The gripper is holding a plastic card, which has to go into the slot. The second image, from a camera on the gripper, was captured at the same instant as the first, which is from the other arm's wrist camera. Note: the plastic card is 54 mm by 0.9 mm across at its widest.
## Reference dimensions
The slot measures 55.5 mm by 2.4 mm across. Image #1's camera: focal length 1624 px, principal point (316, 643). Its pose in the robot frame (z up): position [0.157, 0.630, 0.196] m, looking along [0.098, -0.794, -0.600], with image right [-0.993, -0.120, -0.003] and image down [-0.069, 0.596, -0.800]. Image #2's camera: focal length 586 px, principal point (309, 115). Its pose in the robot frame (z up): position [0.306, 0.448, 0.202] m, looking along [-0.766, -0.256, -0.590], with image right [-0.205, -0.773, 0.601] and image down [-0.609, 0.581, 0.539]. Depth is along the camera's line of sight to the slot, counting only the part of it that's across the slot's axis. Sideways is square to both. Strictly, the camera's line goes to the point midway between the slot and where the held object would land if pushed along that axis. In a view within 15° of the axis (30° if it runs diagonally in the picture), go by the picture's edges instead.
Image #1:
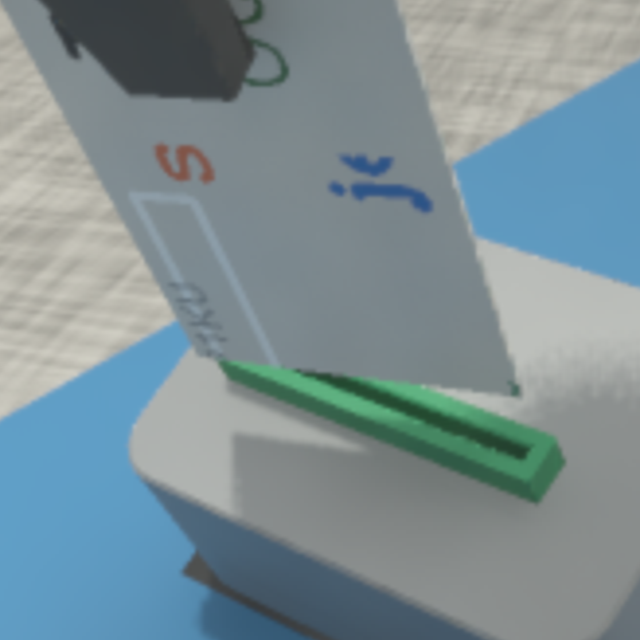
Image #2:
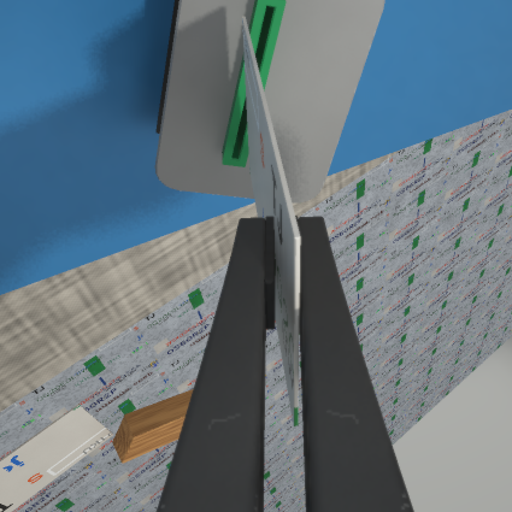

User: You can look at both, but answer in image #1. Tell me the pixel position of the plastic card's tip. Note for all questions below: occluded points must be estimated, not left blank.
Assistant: (353, 375)
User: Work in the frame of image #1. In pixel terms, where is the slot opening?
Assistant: (373, 393)
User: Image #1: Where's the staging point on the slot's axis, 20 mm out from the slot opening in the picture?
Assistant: (331, 311)
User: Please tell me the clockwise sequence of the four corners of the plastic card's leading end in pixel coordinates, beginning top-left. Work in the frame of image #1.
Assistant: (208, 354), (515, 392), (513, 397), (206, 358)
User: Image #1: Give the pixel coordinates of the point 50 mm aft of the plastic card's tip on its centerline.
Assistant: (237, 114)
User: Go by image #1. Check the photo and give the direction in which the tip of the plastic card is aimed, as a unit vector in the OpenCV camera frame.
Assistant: [0.30, 0.50, 0.81]
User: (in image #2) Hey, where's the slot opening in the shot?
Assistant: (251, 89)
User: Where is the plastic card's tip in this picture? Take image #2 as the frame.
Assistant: (247, 99)
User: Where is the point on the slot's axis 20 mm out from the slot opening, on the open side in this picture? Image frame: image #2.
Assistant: (254, 124)
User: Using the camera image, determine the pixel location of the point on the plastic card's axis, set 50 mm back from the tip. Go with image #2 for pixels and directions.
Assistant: (269, 211)
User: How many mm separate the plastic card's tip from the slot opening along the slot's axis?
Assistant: 7 mm
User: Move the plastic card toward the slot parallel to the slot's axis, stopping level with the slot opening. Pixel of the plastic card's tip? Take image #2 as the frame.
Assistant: (246, 87)
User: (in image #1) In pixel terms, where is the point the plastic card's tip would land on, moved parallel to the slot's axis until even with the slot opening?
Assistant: (367, 401)
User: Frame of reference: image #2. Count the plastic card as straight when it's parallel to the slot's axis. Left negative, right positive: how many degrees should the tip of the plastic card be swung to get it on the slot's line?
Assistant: 4°
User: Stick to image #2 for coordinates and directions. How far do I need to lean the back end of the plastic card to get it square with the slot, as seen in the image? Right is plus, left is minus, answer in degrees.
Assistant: -4°
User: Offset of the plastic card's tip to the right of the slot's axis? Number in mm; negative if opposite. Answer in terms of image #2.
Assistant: -1
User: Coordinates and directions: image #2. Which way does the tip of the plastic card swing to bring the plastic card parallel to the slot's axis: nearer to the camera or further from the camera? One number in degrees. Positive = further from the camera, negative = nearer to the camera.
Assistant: 0
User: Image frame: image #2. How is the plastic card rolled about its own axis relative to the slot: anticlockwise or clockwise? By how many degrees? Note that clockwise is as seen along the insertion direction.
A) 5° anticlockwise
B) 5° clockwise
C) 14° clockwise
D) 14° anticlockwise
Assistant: D
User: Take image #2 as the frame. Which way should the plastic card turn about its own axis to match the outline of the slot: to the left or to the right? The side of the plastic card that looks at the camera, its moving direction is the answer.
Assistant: right
